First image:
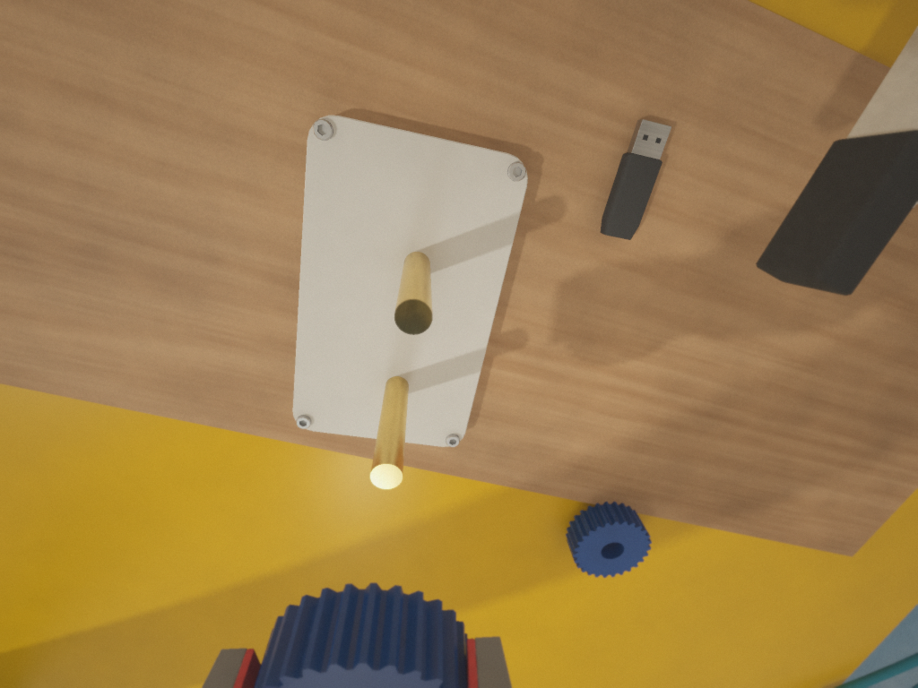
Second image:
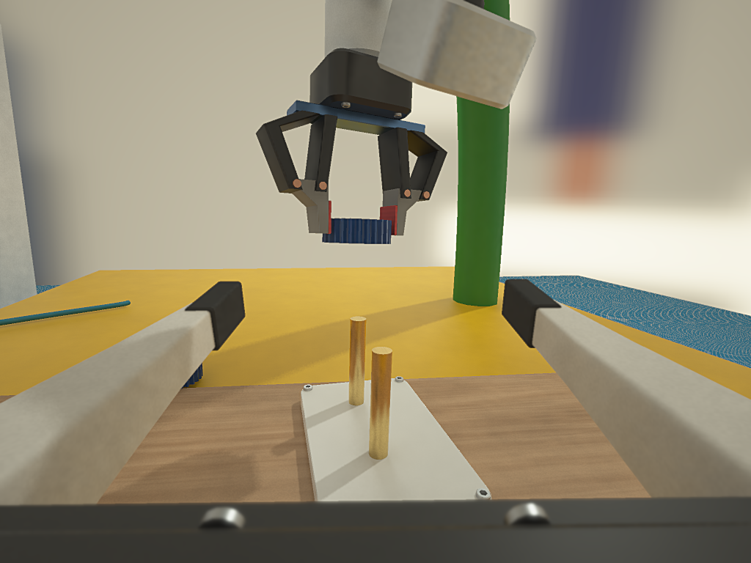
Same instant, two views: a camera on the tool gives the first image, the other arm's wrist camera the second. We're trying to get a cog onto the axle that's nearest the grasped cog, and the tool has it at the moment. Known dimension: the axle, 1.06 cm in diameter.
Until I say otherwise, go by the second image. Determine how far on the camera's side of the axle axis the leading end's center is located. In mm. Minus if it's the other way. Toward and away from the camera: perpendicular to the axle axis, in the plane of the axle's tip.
-5
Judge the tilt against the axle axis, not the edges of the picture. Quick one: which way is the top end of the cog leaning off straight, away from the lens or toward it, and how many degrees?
Away from the lens, 4.2°
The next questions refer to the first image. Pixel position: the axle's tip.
[386, 476]
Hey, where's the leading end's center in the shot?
[371, 642]
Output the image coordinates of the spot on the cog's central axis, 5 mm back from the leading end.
[368, 666]
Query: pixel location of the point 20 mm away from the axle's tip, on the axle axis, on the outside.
[380, 524]
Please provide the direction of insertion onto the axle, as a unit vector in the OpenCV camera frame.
[-0.06, -0.42, 0.91]
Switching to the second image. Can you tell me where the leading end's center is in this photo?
[356, 243]
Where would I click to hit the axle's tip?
[358, 318]
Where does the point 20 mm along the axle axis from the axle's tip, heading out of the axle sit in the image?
[359, 289]
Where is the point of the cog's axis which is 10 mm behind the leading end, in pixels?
[356, 227]
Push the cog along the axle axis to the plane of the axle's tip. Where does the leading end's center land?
[354, 316]
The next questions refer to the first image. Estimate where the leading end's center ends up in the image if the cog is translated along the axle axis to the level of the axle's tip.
[388, 488]
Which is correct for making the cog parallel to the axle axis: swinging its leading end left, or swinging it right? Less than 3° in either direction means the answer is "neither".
neither
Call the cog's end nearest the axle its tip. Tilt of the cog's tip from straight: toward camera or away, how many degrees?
Toward, 4.1°
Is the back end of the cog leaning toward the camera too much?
No
